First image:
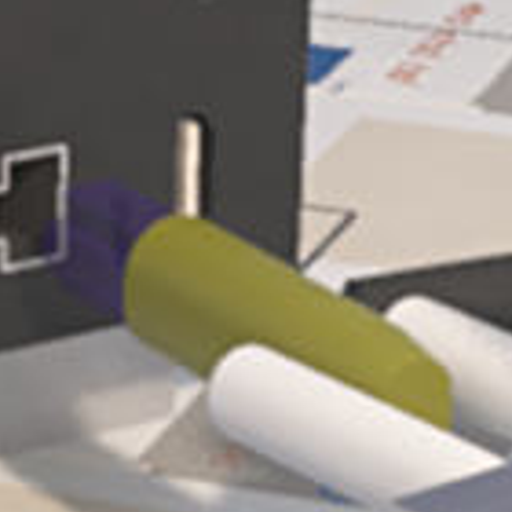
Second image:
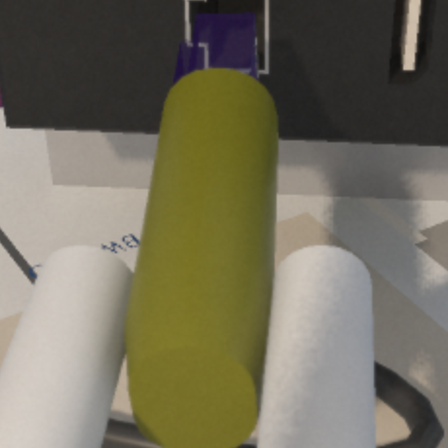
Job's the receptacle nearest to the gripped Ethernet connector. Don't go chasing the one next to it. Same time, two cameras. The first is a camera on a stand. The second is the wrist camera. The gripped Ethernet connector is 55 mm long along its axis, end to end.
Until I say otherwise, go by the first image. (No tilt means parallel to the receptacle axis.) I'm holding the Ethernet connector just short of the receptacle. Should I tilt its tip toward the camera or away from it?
Away from the camera.
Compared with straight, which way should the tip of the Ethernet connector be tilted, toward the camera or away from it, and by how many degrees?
Away from the camera, 2.8°
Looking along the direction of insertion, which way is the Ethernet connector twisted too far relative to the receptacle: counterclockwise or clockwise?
counterclockwise
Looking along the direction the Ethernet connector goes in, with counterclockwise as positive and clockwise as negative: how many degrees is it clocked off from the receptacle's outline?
3.2°
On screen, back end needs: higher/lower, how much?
Higher, 2.1°
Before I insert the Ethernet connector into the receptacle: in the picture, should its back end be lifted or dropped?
Lifted
